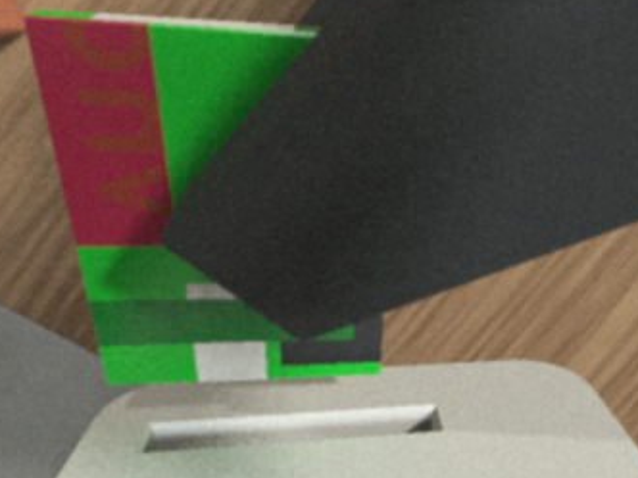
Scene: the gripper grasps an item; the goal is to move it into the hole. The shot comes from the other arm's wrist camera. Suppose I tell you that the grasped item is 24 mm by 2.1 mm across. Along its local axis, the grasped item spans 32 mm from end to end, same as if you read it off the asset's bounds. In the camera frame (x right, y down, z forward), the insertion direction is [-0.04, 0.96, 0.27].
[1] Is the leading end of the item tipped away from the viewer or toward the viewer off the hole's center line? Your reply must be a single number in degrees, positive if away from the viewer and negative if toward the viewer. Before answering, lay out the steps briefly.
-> If it were straight, the item would be seen about 62° from end-on
It's seen about 47° from end-on
Its tail end leans 62 - 47 = 15° toward the viewer, so its leading end points away from the viewer
So: +15
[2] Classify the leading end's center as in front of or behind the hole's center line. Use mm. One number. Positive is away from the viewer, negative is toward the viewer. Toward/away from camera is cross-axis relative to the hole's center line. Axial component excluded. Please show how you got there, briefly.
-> Leading end at [250, 373], hole at [296, 427]
Gap along the axis ≈ 3.8 mm
Pushed straight in, it lands at [252, 408]
Its miss has a component of 24.1 px away from the viewer
Scale that way ≈ 5.98 px/mm
Offset = 24.1 / 5.98 = 4.0 mm
So: +4.0
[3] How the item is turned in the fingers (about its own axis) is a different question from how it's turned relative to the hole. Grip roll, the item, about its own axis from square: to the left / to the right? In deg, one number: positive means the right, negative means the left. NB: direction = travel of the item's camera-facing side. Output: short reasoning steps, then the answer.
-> Across its leading end, its midline runs from [111, 378] to [379, 368]
Square in the fingers, that would run from [111, 378] to [379, 368]
So it's rolled about 0°
So: 0
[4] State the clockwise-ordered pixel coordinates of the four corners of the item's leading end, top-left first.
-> [115, 370], [378, 361], [380, 376], [108, 386]
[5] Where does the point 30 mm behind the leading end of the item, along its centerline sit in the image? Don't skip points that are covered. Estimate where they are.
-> [225, 53]
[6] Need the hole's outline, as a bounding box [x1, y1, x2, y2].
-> [140, 407, 438, 450]
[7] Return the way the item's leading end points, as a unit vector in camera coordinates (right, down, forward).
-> [-0.10, 0.87, 0.49]
